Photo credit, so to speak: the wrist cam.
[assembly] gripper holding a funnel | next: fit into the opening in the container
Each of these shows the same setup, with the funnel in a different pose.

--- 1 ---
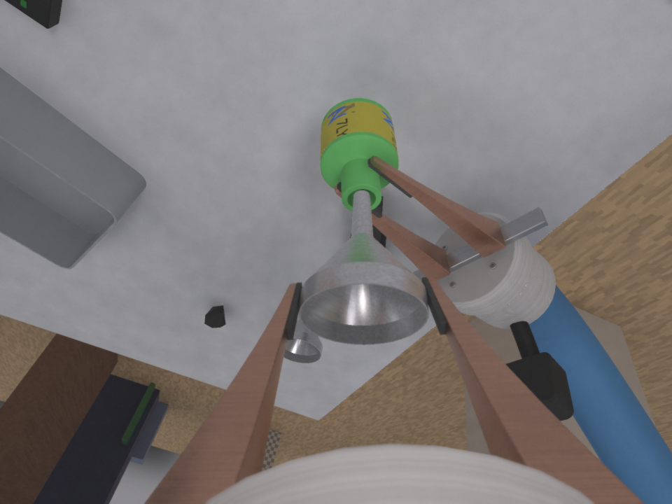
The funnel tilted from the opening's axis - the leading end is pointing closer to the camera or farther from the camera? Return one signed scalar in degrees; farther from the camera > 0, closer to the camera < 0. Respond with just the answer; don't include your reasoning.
+0.6
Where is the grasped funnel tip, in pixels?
[361, 196]

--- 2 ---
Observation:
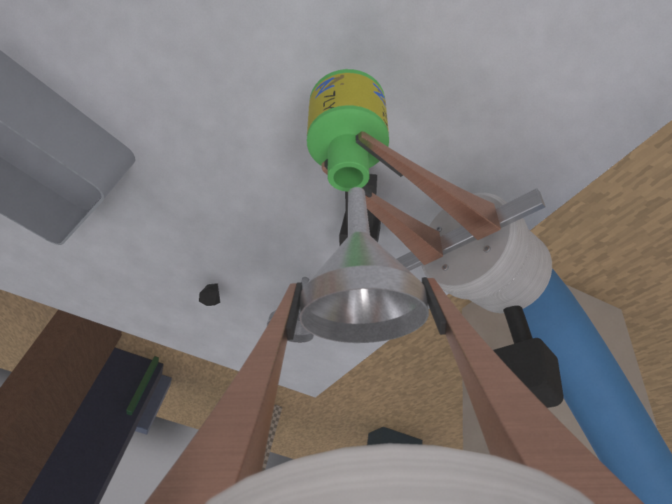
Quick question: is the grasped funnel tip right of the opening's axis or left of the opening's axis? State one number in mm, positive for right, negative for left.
+4.2
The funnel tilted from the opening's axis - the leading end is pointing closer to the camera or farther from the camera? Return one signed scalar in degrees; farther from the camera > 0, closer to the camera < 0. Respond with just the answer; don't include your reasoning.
+0.6
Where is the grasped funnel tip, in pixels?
[356, 192]

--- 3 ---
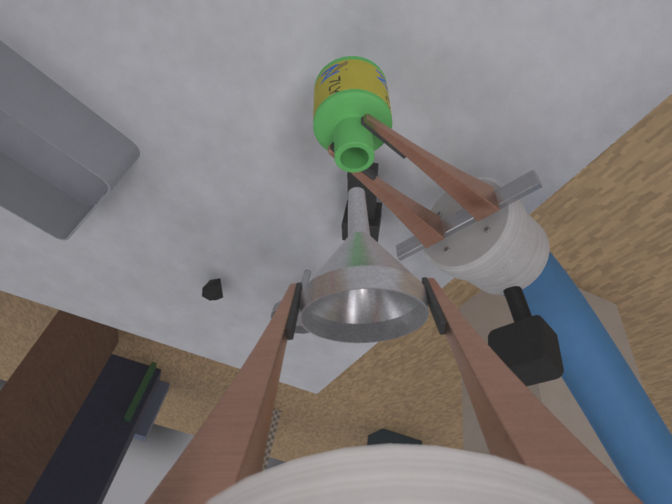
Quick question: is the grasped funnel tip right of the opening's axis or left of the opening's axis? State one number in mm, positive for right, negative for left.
0.0
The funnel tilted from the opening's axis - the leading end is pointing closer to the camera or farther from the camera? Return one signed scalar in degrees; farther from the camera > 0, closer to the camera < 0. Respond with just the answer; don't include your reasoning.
0.0
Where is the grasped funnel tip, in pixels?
[356, 192]

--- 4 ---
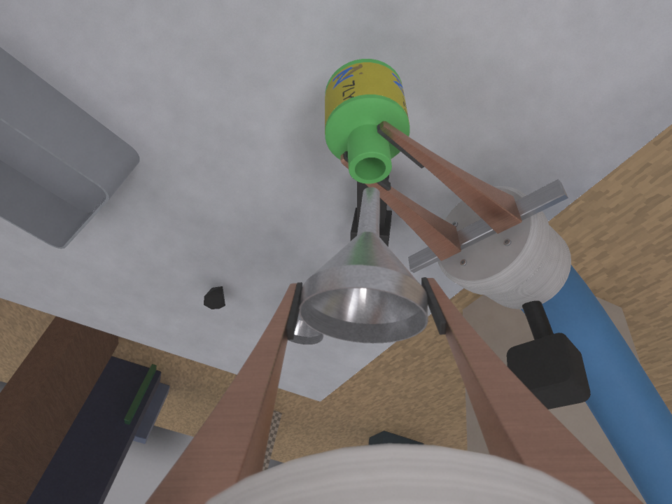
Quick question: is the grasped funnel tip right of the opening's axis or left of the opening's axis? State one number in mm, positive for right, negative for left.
-0.5
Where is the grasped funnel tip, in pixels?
[371, 192]

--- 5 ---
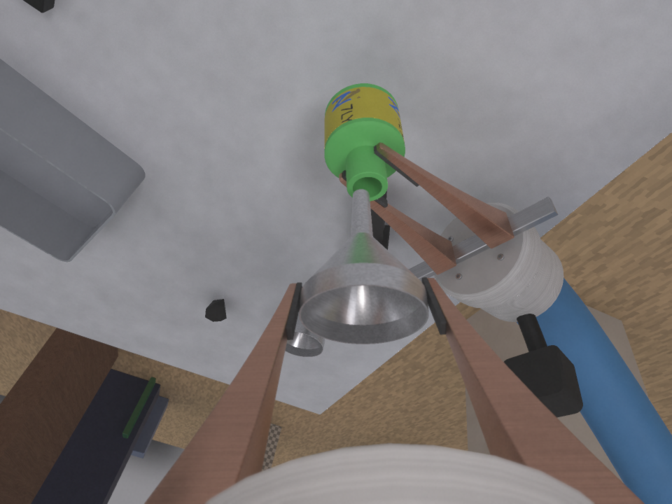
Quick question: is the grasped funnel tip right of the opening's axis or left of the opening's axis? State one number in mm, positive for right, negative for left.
-3.7
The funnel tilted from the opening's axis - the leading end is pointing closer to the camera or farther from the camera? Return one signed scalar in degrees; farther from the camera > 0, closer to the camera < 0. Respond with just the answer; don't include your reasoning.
+0.5
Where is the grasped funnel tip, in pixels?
[361, 195]

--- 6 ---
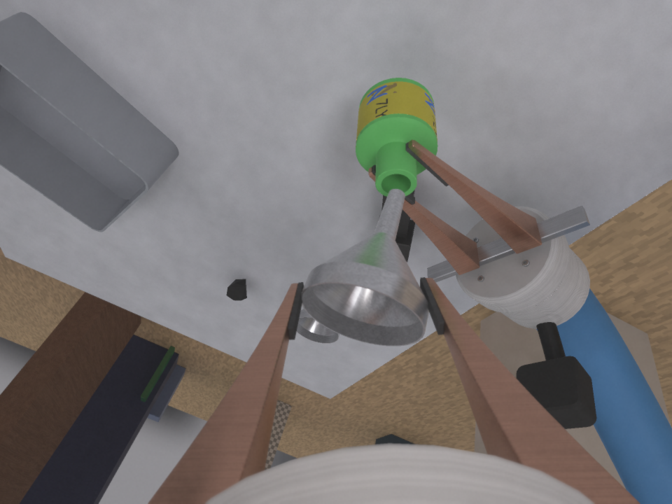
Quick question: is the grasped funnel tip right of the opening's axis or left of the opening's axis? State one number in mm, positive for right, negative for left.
+0.4
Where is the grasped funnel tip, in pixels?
[396, 194]
